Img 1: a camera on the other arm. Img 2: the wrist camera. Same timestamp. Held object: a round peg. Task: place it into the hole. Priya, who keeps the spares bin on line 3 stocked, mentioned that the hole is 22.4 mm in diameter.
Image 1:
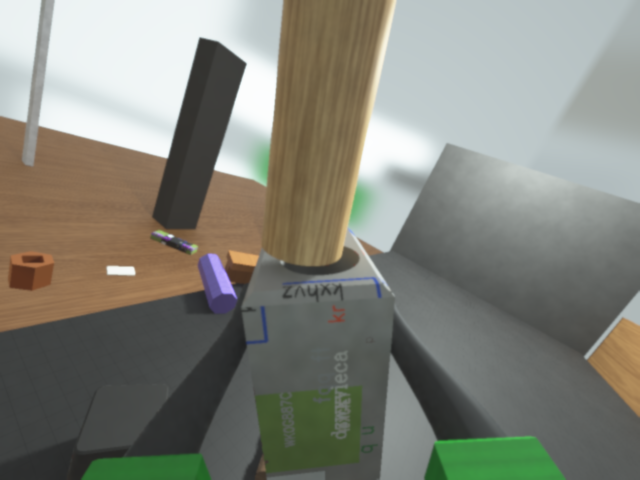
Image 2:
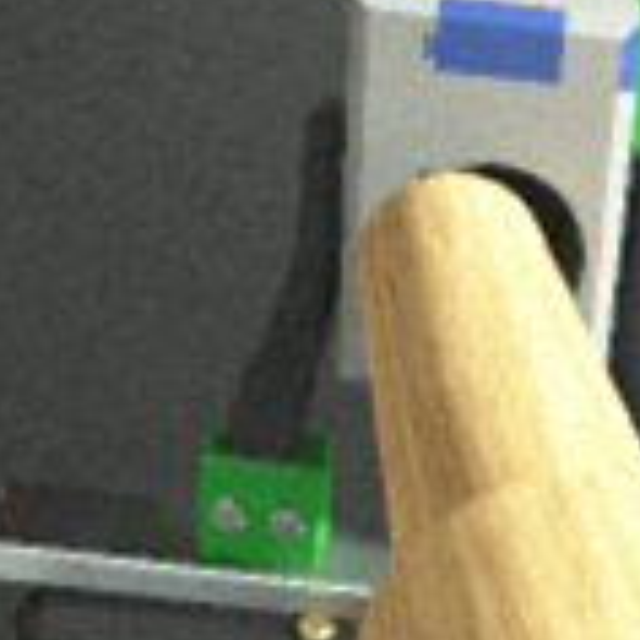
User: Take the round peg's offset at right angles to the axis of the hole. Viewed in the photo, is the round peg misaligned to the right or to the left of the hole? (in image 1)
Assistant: Left
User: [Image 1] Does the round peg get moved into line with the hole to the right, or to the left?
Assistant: right
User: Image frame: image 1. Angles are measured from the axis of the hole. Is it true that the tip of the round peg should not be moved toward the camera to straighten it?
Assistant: No
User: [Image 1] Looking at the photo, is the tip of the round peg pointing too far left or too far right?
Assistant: It's pointing too far left.
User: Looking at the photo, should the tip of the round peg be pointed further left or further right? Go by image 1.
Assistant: It should be pointed further right.
